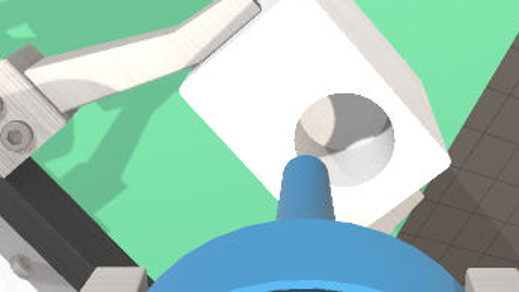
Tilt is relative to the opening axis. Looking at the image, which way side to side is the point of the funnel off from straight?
Left
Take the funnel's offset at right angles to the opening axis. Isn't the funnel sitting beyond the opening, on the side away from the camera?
No
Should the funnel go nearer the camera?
No
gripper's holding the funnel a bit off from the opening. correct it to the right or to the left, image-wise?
to the right
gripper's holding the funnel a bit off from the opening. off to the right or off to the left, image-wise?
to the left
